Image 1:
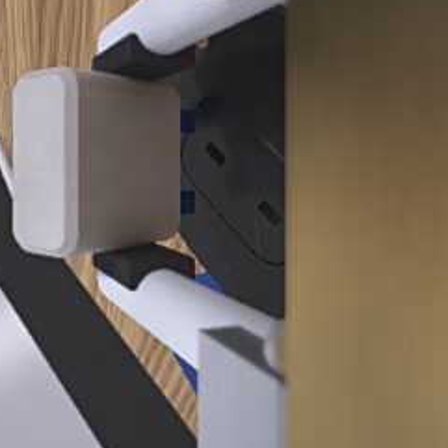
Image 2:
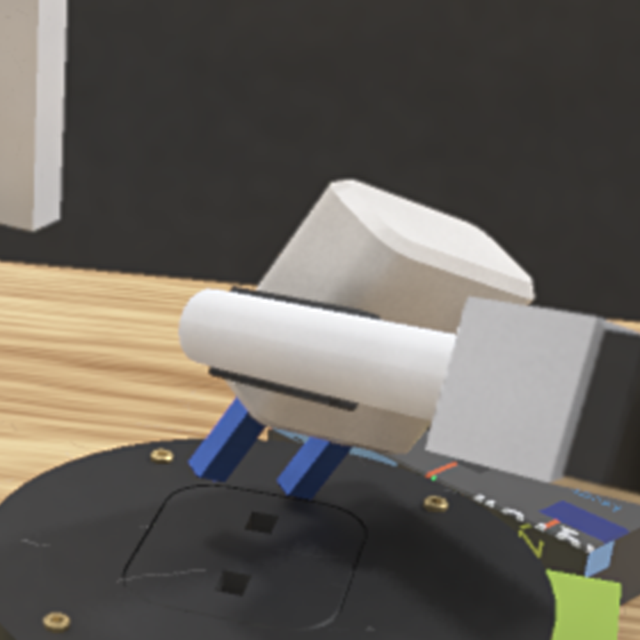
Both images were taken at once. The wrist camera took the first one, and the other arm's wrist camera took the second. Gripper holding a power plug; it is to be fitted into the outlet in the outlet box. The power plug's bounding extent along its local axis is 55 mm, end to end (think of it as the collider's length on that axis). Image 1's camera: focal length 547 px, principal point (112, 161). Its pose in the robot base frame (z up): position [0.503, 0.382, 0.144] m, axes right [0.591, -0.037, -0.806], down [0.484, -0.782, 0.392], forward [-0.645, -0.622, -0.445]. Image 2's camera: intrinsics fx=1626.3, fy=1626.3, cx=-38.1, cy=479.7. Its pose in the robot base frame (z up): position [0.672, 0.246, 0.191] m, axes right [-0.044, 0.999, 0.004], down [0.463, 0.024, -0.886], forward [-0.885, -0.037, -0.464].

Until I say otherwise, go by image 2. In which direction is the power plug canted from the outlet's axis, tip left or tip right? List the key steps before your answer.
Tip at (250, 483)
50 mm back along its center line: (424, 254)
If it were straight, that would be at (276, 209)
The difference has a component of 152.1 px right
At about 6.34 px/mm, that's 152.1 / 6.34 = 24.0 mm
Its tail end leans asin(24.0 / 50) = 29° that way, so its tip points left
Final answer: Left
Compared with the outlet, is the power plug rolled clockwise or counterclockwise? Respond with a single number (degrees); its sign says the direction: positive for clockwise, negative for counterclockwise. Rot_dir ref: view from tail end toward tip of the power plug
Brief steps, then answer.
Across its tip, its midline runs from (244, 475) to (255, 490)
Matched to the outlet, that would run from (240, 476) to (259, 489)
So it's rolled about 43° clockwise
Final answer: 43
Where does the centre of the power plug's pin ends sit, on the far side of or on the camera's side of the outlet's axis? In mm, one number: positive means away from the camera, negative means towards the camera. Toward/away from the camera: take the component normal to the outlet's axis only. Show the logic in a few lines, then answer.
Image 2: tip at (250, 483), outlet at (247, 551)
Image 1: tip at (190, 161), outlet at (241, 182)
Let g be the gap along the axis, d the offset away from image 2's camera, and s the offset to the right in image 2
s ≈ -0.8 mm
In image 2 it looks 12.1 mm out along the axis: 0.87 g + 0.49 d = 12.1
In image 1 it looks -12.1 mm across the axis (down is positive): -0.89 d - 0.46 s = -12.1
Solving: g = 6.0 mm, d = 14.0 mm
Final answer: 14.0
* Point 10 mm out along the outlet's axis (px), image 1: (215, 198)
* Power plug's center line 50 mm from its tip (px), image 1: (54, 161)
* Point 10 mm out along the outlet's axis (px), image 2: (252, 500)
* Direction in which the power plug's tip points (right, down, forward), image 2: [-0.48, 0.74, 0.48]
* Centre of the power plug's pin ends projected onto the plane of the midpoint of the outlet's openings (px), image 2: (247, 512)
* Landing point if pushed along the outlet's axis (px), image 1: (205, 153)
